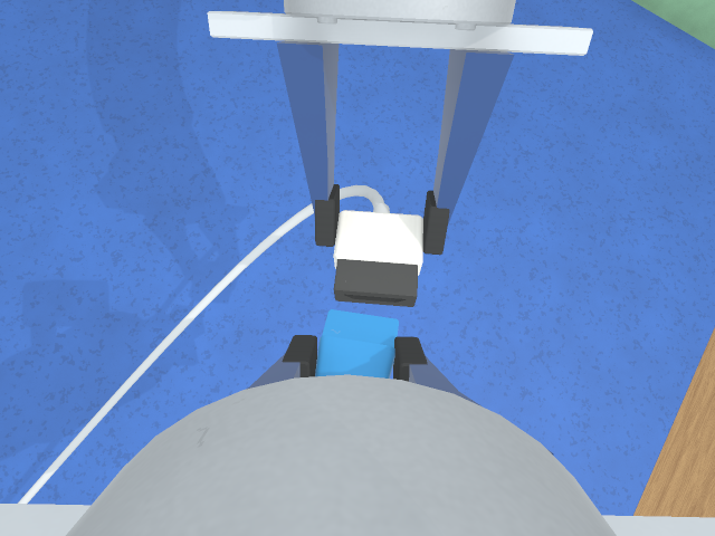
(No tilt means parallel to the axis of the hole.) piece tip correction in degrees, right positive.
-5
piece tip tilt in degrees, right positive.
5
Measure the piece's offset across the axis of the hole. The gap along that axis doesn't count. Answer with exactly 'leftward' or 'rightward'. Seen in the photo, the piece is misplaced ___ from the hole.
leftward
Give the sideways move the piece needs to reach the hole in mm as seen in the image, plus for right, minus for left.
+3.0 mm
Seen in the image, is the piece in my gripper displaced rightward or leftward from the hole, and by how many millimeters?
Leftward, 3.0 mm
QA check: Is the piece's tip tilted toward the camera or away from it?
The tip is tilted 12° away from the camera.
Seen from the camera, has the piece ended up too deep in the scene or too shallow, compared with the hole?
Too shallow
